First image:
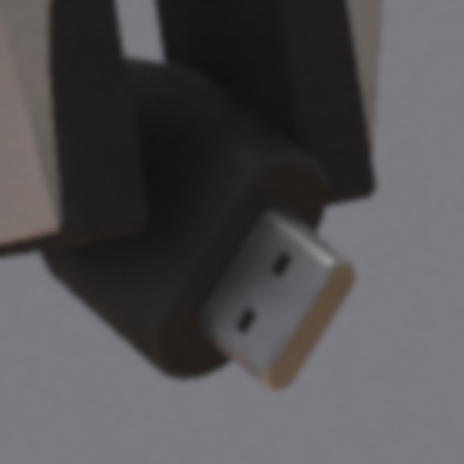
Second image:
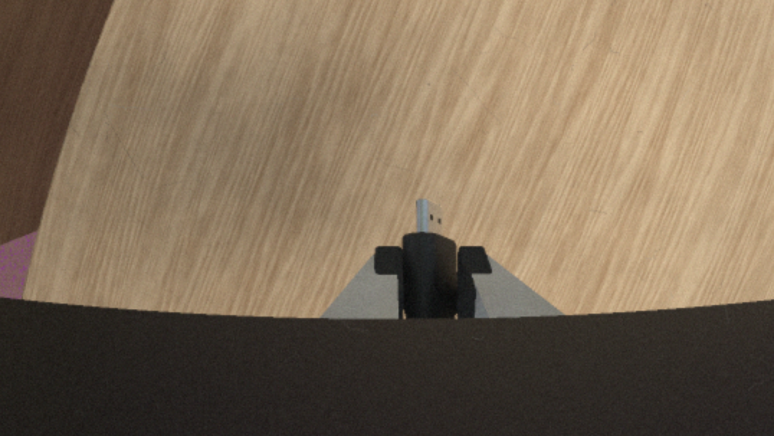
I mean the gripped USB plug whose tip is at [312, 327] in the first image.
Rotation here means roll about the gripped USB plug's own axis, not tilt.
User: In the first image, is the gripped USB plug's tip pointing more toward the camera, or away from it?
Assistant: Toward
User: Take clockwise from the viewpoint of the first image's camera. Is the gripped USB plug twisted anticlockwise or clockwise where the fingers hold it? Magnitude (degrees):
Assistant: Clockwise, 28.6 deg
